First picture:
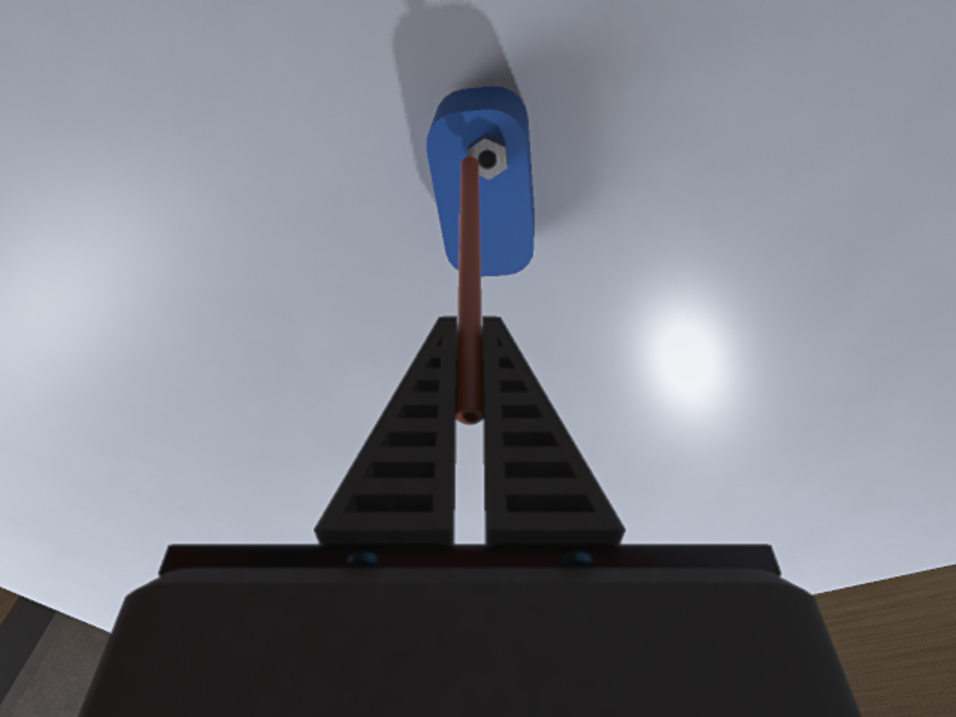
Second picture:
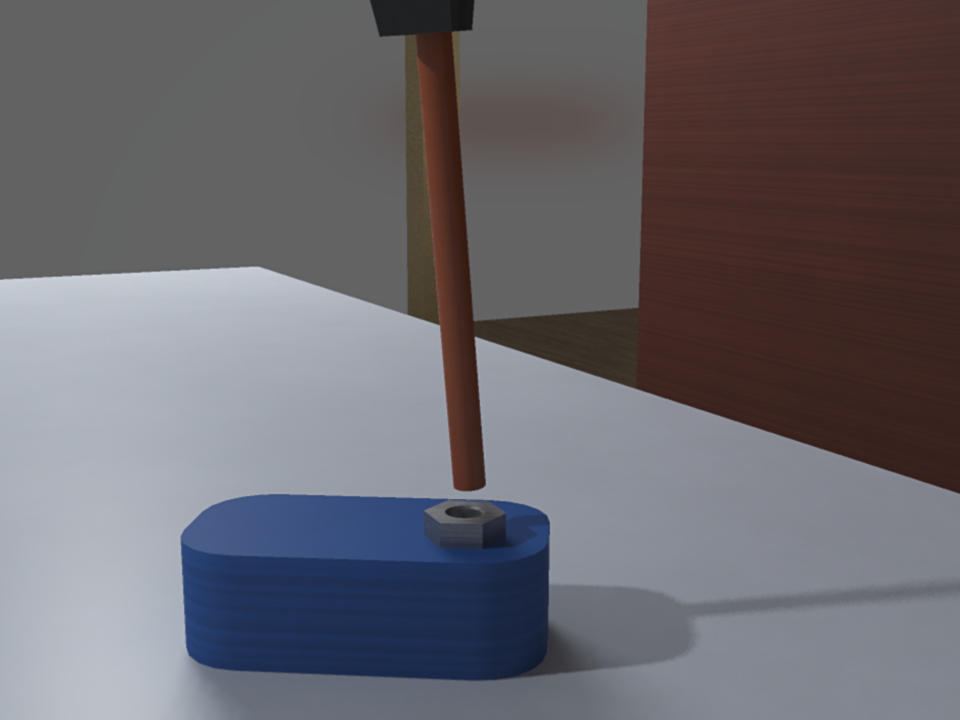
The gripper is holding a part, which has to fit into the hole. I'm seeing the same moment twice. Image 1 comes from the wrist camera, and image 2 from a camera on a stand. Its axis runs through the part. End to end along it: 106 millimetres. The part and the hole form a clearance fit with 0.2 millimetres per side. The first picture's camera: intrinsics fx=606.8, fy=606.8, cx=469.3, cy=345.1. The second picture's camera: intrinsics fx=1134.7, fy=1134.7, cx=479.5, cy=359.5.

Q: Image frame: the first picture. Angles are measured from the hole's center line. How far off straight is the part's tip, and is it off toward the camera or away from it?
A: 2°, toward the camera
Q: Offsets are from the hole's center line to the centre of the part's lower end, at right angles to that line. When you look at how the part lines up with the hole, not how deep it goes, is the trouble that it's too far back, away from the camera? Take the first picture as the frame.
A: Yes
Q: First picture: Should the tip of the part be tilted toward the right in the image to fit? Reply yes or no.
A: yes
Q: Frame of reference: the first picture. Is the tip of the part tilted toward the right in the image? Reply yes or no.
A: no
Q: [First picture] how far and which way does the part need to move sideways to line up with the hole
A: 5 mm right
